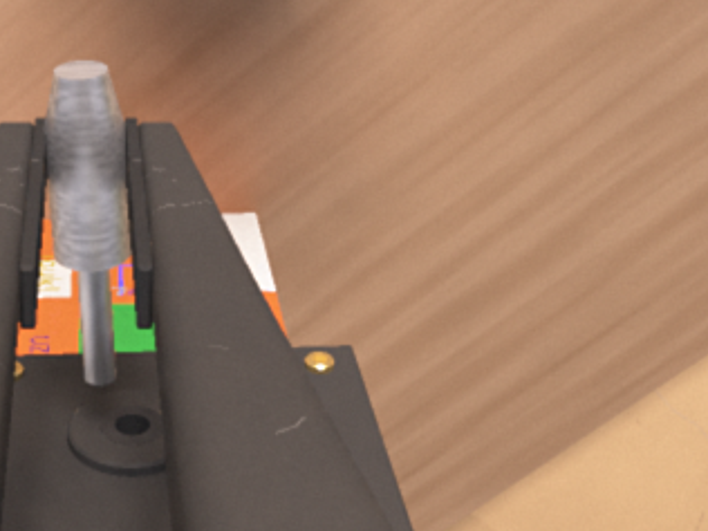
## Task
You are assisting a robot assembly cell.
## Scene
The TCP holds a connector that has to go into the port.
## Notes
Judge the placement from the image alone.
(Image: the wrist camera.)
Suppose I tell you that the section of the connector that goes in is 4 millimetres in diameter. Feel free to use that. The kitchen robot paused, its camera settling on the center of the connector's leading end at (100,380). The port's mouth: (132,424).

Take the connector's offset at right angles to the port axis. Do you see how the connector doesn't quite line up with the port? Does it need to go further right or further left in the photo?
It needs to go further right.

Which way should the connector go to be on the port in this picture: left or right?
right

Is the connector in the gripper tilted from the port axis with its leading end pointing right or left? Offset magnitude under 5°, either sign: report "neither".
neither

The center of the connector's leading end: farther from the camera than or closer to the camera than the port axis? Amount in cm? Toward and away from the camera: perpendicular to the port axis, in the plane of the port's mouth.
0.14 cm closer

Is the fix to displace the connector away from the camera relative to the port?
Yes

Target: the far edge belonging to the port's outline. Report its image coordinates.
(131,414)

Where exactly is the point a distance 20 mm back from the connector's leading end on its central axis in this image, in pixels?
(91,237)

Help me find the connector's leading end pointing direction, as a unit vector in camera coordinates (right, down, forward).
[0.06, 0.91, 0.41]

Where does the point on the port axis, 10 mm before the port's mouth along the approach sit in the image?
(130,358)

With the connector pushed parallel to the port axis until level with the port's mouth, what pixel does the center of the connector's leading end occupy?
(102,432)
